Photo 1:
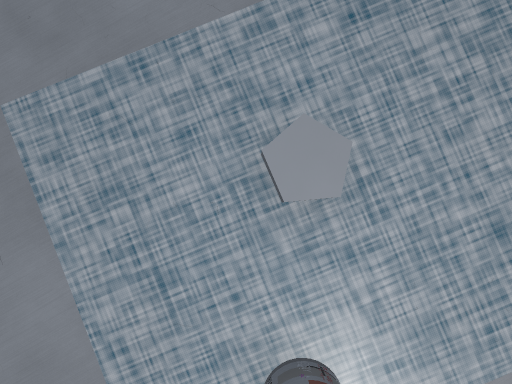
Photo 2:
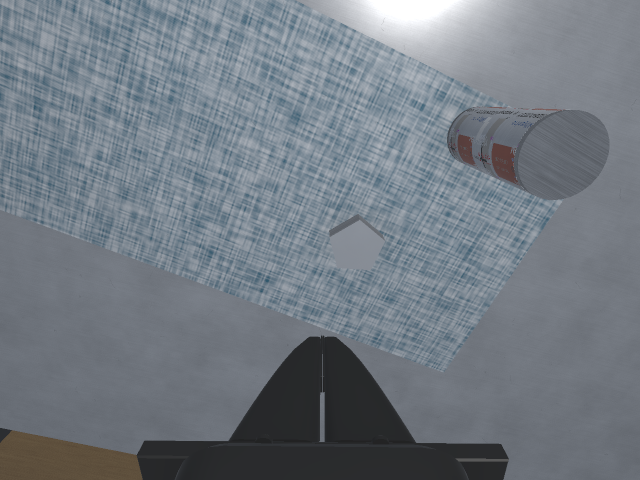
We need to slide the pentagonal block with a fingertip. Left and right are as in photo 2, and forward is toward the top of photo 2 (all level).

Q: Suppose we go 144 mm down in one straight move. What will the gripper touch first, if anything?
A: Nothing
